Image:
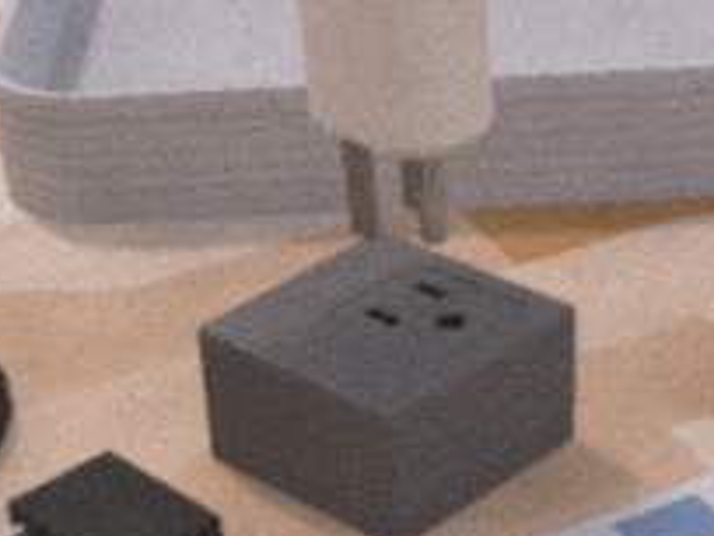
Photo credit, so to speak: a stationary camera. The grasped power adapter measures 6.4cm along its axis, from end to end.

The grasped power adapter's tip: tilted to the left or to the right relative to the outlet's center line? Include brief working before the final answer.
Tip at [412, 231]
30 mm back along its center line: [396, 65]
If it were straight, that would be at [405, 65]
The difference has a component of 8.9 px to the left
At about 5.95 px/mm, that's 8.9 / 5.95 = 1.5 mm
Its upper end leans asin(1.5 / 30) = 3° that way, so its tip points to the right
=> Right
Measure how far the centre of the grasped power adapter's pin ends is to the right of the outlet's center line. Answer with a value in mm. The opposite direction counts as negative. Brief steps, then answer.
Tip at [412, 231], outlet at [426, 311]
Gap along the axis ≈ 17.7 mm
Pushed straight in, it lands at [415, 321]
Its miss has a component of 11.3 px to the left
Scale that way ≈ 5.45 px/mm
Offset = 11.3 / 5.45 = 2.1 mm
=> -2.1
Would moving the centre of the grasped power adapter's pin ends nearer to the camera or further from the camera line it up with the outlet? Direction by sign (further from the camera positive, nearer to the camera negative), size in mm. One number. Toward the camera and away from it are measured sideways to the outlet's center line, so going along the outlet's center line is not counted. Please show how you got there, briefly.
Tip at [412, 231], outlet at [426, 311]
Gap along the axis ≈ 17.7 mm
Pushed straight in, it lands at [415, 321]
Its miss has a component of 9.5 px nearer to the camera
Scale that way ≈ 2.68 px/mm
Offset = 9.5 / 2.68 = 3.5 mm
=> 3.5
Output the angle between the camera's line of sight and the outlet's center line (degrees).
62
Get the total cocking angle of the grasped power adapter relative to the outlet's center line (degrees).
3
